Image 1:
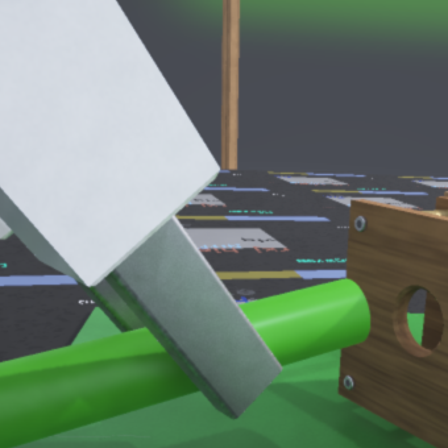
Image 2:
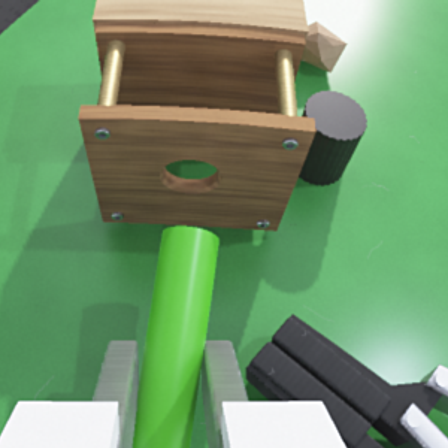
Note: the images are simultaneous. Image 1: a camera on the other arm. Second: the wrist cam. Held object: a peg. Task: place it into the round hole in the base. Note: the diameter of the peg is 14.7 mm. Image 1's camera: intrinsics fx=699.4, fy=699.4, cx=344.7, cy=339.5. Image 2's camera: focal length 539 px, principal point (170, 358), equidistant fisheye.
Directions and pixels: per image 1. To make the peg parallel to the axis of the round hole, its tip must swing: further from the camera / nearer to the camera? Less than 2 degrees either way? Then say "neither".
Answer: Further
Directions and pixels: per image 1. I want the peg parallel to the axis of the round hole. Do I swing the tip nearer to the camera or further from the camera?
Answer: Further
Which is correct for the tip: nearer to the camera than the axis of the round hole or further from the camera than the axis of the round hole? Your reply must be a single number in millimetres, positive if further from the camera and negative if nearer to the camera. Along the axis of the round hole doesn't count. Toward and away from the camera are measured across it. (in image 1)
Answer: -3
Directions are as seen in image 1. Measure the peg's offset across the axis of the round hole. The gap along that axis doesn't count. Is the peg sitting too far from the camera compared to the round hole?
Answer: No
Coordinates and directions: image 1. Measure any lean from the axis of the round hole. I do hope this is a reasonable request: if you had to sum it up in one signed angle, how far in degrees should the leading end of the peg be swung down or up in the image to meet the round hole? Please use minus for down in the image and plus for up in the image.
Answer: -5°
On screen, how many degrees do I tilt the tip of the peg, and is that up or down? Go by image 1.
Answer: 5°, down
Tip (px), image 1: (351, 311)
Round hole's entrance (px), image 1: (416, 321)
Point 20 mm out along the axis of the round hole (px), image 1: (354, 332)
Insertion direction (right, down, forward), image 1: [0.78, -0.15, 0.61]
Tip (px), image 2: (190, 236)
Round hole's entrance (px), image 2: (190, 177)
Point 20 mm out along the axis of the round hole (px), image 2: (187, 239)
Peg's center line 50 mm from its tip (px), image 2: (161, 431)
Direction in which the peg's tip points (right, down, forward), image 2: [0.15, -0.98, 0.10]
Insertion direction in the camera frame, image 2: [0.05, -0.97, 0.24]
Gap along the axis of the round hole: 22 mm
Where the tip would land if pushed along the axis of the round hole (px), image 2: (193, 166)
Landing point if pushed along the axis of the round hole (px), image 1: (420, 300)
